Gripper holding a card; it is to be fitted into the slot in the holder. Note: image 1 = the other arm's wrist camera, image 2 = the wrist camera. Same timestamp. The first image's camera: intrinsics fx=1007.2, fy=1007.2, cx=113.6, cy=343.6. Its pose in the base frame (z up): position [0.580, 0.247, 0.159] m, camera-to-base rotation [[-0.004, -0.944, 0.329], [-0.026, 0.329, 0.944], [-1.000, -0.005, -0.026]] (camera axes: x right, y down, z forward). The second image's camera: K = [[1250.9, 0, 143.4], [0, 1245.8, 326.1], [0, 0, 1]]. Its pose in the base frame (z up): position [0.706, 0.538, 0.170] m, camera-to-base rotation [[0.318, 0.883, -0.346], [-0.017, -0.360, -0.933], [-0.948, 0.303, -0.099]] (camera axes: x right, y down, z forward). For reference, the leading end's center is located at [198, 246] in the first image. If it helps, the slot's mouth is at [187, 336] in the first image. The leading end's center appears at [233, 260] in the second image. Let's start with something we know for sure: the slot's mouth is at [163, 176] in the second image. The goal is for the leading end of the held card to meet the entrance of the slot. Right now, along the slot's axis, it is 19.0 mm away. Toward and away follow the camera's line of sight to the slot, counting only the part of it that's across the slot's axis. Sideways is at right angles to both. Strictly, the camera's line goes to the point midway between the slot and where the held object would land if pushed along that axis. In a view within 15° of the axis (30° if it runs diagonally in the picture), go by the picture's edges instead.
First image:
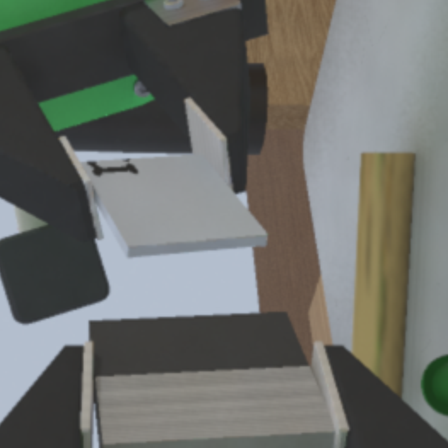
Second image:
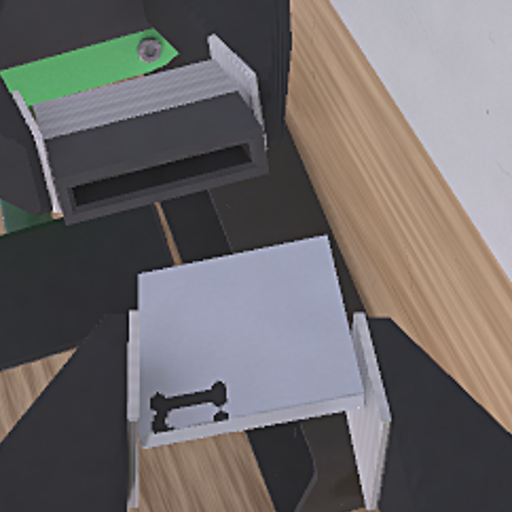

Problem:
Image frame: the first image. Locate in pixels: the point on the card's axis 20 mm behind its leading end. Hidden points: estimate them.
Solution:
[160, 191]
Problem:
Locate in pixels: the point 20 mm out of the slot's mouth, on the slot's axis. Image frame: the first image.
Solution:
[169, 268]
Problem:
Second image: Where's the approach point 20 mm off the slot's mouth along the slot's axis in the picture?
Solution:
[195, 243]
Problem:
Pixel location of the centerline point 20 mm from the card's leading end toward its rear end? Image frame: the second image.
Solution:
[244, 354]
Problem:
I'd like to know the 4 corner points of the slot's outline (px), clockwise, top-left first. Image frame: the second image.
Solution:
[72, 189], [249, 144], [253, 163], [77, 208]
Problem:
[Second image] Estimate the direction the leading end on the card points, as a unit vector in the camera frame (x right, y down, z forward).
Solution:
[0.00, -0.57, 0.82]
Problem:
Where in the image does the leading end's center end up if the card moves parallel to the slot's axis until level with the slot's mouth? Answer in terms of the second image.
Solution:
[200, 196]
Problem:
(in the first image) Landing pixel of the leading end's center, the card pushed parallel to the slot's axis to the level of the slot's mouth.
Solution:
[219, 309]
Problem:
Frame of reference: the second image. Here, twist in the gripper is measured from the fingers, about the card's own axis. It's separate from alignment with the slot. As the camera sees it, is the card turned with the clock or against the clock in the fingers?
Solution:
against
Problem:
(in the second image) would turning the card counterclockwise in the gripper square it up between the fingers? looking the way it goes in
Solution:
no
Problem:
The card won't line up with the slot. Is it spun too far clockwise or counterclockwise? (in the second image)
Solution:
It's spun 3° too far counterclockwise.
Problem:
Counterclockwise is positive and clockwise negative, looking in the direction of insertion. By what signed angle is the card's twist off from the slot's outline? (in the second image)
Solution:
+3°
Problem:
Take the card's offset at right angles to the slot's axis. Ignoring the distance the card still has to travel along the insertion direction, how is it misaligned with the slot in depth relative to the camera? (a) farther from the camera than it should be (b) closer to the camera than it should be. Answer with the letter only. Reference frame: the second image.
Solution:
a
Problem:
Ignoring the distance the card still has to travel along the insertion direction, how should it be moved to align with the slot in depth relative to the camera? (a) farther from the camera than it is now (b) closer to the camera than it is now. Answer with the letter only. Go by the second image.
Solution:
b
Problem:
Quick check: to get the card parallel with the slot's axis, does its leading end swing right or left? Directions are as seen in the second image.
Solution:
left
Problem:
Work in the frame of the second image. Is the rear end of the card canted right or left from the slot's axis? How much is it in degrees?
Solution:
11° left
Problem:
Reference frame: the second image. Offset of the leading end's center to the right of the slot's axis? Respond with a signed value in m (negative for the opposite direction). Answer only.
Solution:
+0.0033
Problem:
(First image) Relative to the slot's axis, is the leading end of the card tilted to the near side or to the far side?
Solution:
far side
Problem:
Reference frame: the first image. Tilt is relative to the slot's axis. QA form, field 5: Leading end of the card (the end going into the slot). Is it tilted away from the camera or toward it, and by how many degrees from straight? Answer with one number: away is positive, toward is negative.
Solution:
4°
